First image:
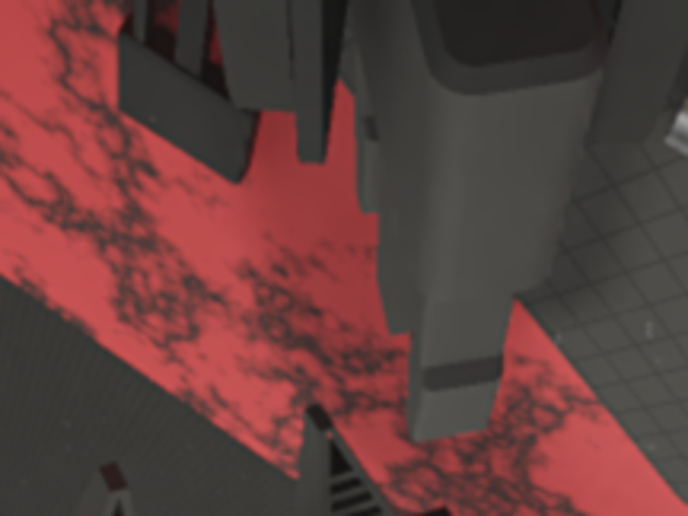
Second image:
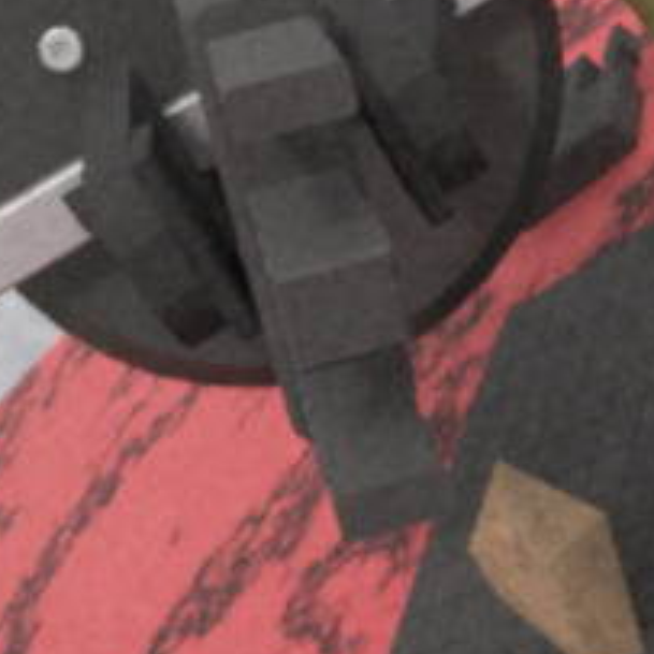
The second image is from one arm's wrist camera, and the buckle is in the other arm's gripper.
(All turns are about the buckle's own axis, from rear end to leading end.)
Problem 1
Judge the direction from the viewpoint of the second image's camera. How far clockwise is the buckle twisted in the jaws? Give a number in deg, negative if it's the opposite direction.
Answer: 17

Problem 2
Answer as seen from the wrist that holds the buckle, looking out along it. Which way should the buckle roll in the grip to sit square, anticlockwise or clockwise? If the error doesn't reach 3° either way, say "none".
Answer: Clockwise

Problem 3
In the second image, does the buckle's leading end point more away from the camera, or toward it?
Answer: Toward
